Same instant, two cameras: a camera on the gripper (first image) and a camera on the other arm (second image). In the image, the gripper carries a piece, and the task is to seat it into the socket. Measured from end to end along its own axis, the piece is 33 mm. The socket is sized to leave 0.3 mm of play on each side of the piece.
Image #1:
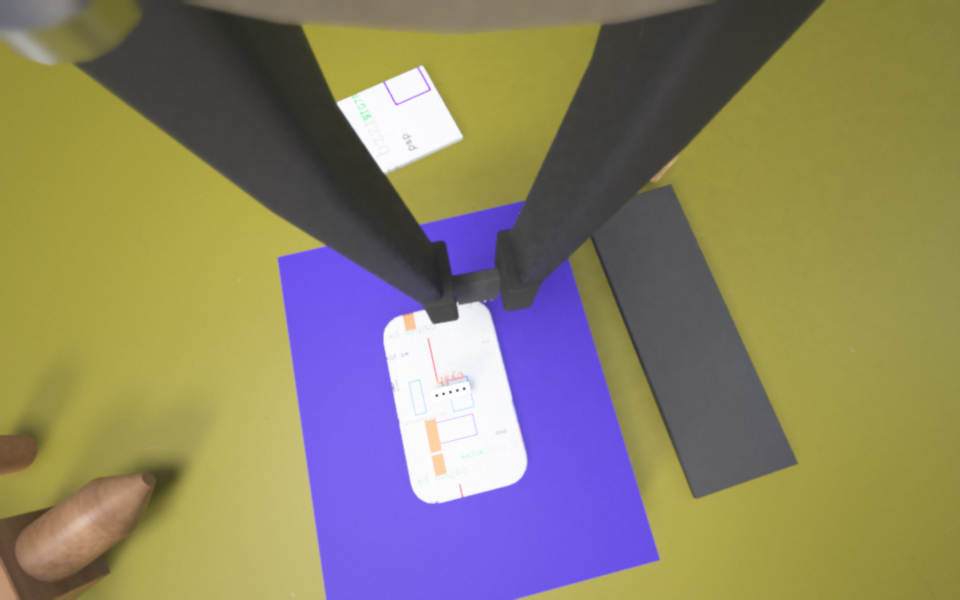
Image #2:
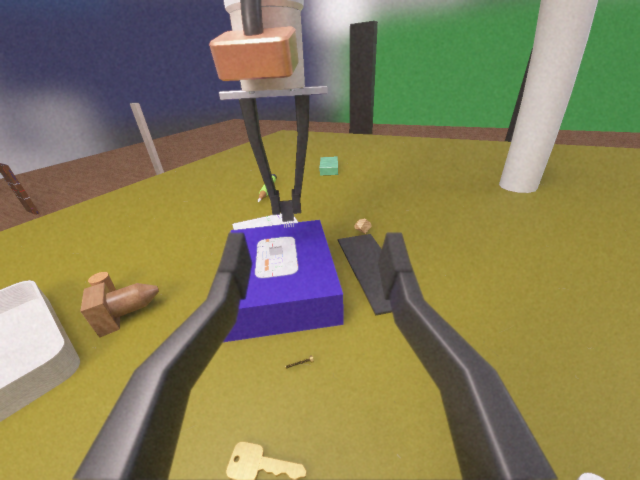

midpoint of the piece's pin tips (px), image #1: [477, 302]
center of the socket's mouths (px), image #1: [450, 392]
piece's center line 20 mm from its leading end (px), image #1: [477, 288]
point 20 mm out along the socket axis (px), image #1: [445, 390]
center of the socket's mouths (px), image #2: [275, 247]
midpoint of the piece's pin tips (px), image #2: [289, 226]
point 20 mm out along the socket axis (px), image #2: [272, 231]
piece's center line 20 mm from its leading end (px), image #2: [287, 211]
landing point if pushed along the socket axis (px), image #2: [289, 232]
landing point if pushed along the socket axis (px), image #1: [477, 306]
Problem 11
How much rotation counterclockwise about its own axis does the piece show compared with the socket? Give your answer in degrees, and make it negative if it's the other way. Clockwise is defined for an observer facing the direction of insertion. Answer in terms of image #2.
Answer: -3.4
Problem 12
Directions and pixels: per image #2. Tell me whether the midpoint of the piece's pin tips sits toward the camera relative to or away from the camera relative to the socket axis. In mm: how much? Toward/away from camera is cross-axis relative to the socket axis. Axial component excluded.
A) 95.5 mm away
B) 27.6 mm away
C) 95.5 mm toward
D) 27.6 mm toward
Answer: B
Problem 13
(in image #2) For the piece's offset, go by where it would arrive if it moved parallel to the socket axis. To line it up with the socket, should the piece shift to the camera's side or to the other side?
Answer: the camera's side
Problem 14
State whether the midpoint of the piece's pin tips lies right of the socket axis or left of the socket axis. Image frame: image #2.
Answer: right
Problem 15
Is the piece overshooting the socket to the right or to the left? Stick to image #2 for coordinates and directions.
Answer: right
